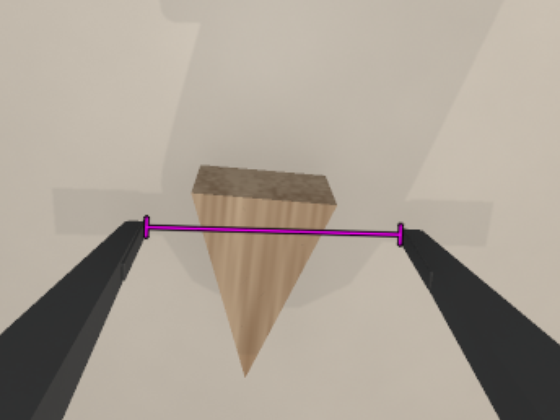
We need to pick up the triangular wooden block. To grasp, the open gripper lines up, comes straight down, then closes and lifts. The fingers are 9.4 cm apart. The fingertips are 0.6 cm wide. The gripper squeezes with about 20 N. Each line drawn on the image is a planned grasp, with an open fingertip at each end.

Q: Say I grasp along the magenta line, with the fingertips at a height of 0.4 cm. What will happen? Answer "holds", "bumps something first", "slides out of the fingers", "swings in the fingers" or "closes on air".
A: holds
